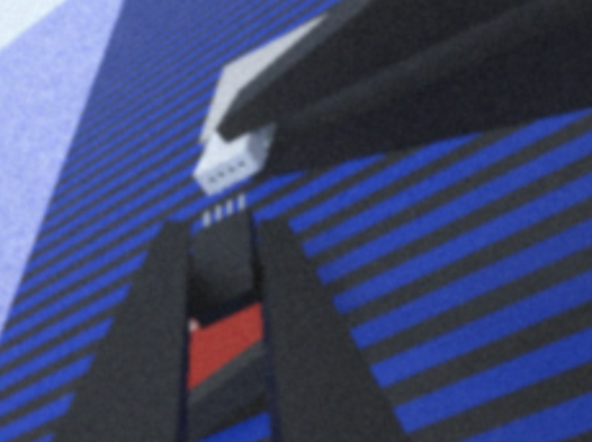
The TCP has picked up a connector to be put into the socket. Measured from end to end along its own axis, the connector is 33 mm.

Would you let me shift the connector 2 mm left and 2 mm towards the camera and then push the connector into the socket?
Not yet. Swing the connector's tail end 11 degrees left and 9 degrees away from the camera, pivoting on its tip. Turn it 8 degrees counterclockwise, as seen from its tail end. Then make that move, and push it straight in.
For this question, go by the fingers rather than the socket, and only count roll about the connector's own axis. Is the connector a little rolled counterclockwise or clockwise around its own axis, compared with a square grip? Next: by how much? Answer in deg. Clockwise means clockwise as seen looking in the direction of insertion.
28 degrees counterclockwise
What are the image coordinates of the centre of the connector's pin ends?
(224, 205)
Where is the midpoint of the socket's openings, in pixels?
(226, 173)
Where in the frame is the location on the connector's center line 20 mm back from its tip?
(225, 263)
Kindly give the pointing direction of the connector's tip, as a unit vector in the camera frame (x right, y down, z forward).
[-0.02, -0.33, 0.94]
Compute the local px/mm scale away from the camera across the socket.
4.1
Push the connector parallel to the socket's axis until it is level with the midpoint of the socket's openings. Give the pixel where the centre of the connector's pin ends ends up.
(232, 185)
